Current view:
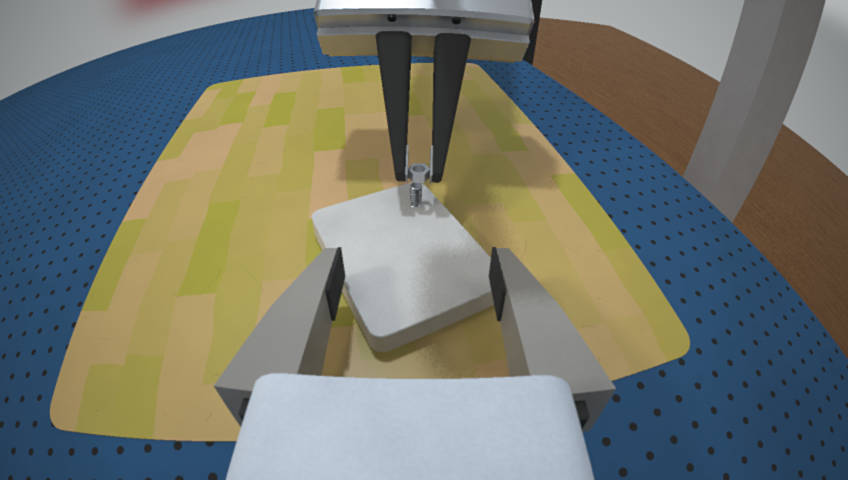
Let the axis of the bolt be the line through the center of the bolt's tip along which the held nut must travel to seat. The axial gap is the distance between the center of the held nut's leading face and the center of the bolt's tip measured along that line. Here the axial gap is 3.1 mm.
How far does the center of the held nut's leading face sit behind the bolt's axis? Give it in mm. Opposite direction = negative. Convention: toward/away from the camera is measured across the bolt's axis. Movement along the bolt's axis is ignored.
2.3

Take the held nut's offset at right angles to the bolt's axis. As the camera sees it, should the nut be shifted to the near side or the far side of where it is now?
the near side

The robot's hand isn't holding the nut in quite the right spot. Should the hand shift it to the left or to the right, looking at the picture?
It should shift it to the left.

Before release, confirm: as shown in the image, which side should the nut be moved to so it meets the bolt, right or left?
Left

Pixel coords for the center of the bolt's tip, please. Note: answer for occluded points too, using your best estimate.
(416, 185)

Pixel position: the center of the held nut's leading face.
(418, 177)

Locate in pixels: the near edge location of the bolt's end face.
(416, 188)

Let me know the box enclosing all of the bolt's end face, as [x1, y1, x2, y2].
[410, 182, 422, 188]

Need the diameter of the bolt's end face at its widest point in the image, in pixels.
12 px

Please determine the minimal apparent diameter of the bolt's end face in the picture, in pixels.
7 px

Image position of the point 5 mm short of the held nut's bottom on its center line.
(418, 168)

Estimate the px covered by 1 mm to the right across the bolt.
2.1

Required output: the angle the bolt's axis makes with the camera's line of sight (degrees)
55 deg

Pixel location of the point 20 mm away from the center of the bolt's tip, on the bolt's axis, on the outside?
(417, 149)

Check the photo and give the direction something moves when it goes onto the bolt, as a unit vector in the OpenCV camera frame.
[-0.04, 0.73, 0.68]

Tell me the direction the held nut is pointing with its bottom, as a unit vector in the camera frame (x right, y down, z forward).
[-0.03, 0.73, 0.68]

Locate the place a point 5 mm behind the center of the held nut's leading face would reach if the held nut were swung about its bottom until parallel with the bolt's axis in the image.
(419, 168)

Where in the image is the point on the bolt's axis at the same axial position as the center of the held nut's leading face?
(416, 180)

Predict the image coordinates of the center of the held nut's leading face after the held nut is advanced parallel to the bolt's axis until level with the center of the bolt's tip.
(418, 182)
